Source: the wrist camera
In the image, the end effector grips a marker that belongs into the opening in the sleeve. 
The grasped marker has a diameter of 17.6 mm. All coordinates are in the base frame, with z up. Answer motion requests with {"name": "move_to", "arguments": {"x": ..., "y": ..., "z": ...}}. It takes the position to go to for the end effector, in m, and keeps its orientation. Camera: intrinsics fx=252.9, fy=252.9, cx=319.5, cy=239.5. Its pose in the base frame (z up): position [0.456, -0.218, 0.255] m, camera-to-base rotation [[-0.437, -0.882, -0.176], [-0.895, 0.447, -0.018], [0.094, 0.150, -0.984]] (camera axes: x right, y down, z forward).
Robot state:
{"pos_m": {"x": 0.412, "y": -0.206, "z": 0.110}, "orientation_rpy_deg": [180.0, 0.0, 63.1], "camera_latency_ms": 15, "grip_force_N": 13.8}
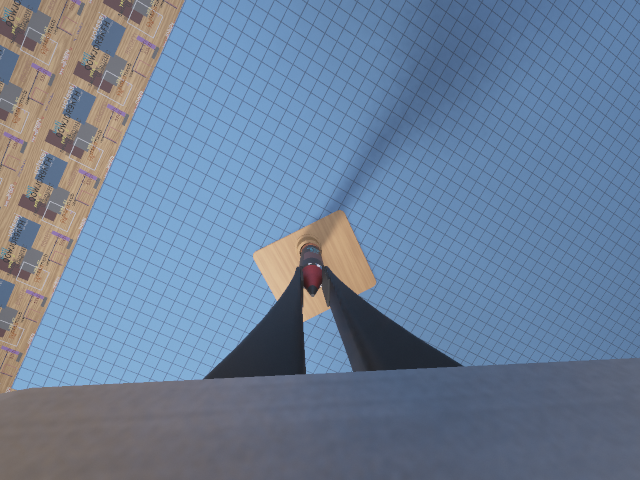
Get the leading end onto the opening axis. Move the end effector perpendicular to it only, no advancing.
{"name": "move_to", "arguments": {"x": 0.412, "y": -0.205, "z": 0.110}}

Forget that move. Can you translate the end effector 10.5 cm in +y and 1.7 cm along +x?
{"name": "move_to", "arguments": {"x": 0.429, "y": -0.101, "z": 0.110}}
